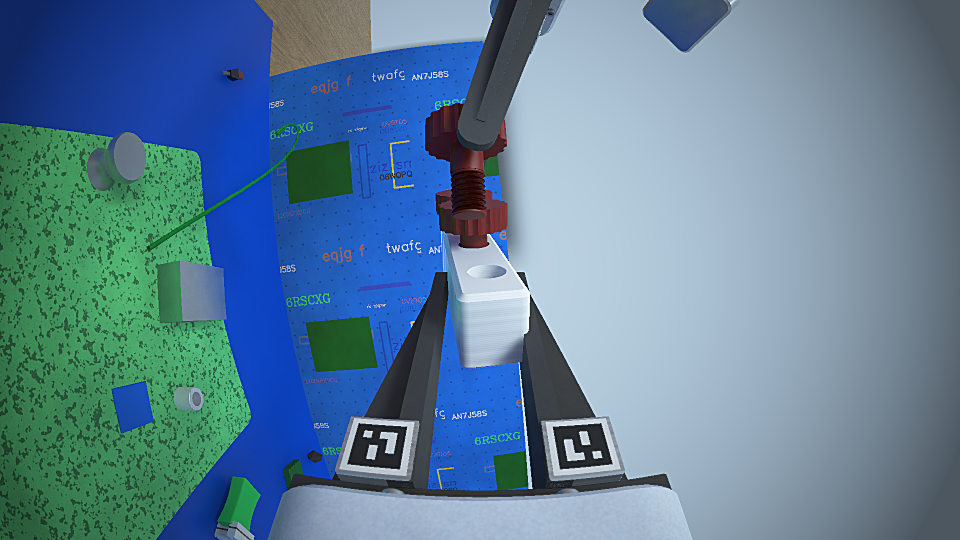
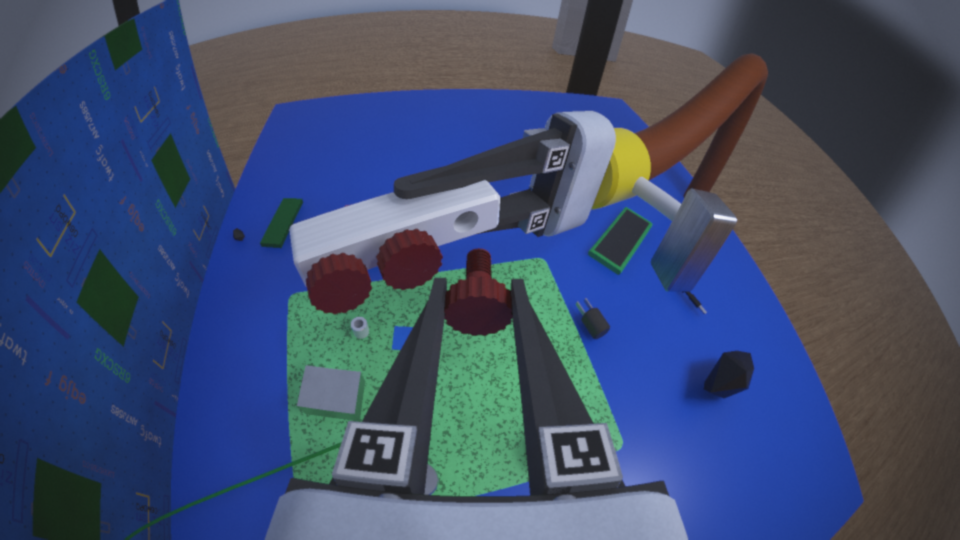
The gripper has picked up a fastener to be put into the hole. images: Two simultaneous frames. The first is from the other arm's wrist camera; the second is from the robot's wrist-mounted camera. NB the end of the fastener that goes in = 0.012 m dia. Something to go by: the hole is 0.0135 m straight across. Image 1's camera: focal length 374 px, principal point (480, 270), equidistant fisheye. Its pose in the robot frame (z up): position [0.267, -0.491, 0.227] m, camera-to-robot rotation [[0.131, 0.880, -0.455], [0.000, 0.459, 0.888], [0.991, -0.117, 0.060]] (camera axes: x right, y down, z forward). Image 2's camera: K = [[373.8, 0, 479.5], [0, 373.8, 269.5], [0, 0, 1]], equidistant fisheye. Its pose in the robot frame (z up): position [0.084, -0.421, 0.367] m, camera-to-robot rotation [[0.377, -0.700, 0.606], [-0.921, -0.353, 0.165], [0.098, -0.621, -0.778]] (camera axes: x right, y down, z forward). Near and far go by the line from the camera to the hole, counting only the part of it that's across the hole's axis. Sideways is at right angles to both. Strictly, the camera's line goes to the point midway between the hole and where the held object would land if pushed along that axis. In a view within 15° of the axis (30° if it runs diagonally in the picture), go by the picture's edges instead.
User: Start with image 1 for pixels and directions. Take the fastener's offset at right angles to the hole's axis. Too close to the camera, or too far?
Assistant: Too far.

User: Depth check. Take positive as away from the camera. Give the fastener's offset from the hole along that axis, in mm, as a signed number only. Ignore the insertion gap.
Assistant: +1.5

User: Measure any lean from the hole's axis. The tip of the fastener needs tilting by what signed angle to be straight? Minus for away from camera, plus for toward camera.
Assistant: -26°

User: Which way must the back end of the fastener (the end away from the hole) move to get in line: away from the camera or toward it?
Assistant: Toward it

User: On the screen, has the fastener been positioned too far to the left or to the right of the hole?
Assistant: It has been positioned too far to the left.

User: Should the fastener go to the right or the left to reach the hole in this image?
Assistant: The right
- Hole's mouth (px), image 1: (487, 271)
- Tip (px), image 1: (469, 216)
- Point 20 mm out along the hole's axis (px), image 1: (486, 214)
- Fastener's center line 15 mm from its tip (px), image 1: (467, 173)
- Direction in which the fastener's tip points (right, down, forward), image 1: [0.05, 0.99, -0.10]
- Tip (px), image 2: (478, 256)
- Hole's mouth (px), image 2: (466, 222)
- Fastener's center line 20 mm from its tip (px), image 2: (478, 289)
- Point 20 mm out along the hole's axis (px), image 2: (484, 248)
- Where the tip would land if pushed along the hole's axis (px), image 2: (462, 231)
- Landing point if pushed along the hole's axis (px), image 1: (471, 270)

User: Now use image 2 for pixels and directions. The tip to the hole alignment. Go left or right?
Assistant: Right

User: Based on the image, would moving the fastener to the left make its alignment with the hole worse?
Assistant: Yes
